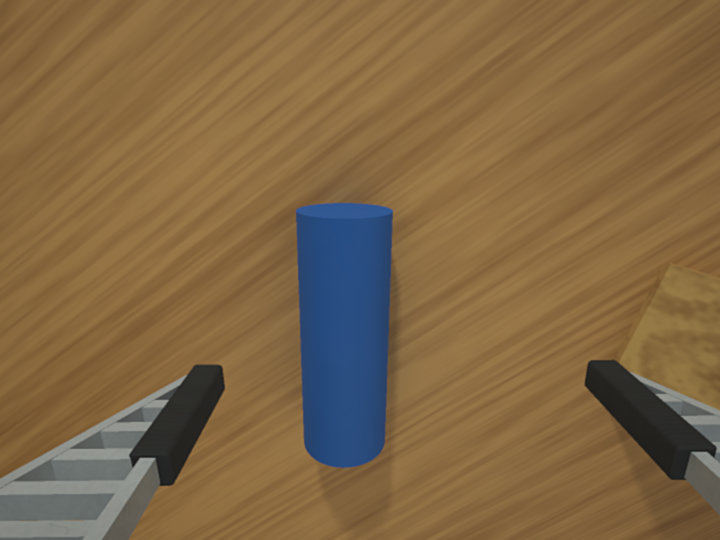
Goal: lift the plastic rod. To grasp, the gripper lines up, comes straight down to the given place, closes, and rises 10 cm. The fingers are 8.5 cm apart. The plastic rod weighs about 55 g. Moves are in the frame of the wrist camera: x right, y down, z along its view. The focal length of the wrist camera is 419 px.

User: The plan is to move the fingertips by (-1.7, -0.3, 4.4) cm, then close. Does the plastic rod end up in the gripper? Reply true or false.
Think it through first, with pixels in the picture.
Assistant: Open fingertips: (215, 335) and (465, 332)
Their height above the table: 1.7 cm
Way in: clear.
The fingers overlap it by 1.4 cm from their tips.
Width at the pads: 2.9 cm
Once gripped, the pads press on it about 5° from head-on.
Weight: about 55 g
Center of mass: (344, 333), 0.1 cm horizontally from the middle of where it's gripped
The pads can hold that.
Answer: true

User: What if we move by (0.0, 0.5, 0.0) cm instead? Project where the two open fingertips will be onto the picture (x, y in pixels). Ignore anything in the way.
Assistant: (224, 397) and (584, 393)
